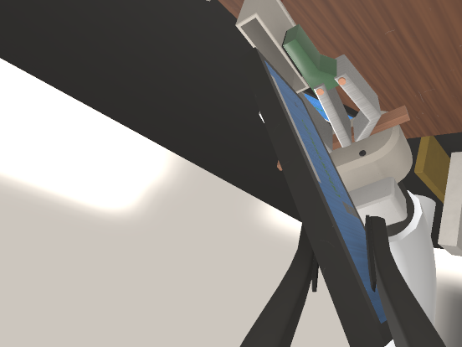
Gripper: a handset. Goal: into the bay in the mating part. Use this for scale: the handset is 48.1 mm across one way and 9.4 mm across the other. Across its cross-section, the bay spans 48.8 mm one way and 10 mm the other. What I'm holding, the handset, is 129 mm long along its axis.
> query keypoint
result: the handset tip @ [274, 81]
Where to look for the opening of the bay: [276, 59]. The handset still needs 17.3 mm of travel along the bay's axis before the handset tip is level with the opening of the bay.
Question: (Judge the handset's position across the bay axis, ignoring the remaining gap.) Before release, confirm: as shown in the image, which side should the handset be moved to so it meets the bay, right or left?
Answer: Left
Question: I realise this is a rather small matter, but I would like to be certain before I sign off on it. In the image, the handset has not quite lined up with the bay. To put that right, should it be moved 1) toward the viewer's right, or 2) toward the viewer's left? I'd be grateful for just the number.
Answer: 2
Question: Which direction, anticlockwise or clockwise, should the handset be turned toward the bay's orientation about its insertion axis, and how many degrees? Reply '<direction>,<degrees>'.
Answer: anticlockwise,2
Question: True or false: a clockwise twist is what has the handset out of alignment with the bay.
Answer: True
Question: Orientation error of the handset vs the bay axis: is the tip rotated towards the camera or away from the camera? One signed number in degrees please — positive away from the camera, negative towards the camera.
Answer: -4
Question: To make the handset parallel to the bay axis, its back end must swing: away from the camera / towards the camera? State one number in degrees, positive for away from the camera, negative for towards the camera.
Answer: -4
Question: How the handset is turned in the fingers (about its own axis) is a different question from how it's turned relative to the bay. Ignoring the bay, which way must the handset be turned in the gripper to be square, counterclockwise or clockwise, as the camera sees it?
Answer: It must be turned clockwise in the gripper.
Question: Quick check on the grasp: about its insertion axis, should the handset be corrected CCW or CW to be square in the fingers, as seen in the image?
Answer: CW
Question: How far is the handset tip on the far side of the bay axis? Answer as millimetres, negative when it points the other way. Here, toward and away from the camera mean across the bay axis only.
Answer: +2.4
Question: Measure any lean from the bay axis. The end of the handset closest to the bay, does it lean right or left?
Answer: It leans left.
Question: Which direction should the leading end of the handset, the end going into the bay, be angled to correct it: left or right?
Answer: right
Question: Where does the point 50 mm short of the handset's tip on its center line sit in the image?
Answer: [307, 153]
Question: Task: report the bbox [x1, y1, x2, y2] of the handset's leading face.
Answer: [239, 46, 302, 107]
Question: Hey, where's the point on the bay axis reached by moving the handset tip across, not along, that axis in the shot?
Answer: [273, 77]
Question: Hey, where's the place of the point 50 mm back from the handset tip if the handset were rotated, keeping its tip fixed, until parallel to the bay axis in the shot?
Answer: [265, 149]
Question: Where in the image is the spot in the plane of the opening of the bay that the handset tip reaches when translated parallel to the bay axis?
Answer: [277, 63]
